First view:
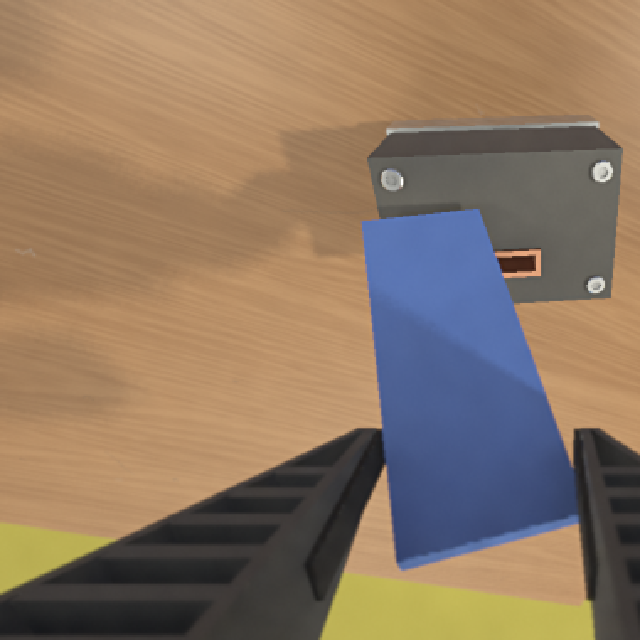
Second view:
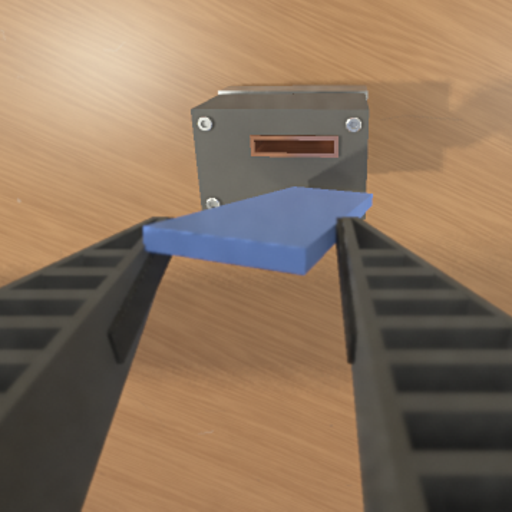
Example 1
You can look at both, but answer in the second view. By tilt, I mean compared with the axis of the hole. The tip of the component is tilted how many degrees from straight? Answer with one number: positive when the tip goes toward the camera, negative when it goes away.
-14°
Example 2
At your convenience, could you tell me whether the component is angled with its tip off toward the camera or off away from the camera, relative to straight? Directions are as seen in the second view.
Away
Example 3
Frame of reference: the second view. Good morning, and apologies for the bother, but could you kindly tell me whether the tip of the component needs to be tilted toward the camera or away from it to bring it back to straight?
Toward
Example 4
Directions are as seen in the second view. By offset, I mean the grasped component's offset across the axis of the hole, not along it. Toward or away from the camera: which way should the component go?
Toward the camera
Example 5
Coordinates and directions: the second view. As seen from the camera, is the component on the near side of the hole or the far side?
far
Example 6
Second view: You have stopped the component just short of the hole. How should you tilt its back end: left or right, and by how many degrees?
Right, 14°
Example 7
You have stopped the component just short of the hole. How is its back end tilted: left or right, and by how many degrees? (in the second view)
Left, 14°
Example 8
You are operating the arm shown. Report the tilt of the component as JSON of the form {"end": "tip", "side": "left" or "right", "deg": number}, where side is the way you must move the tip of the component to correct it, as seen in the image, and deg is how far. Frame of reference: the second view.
{"end": "tip", "side": "left", "deg": 14}
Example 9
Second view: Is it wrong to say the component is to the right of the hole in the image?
No
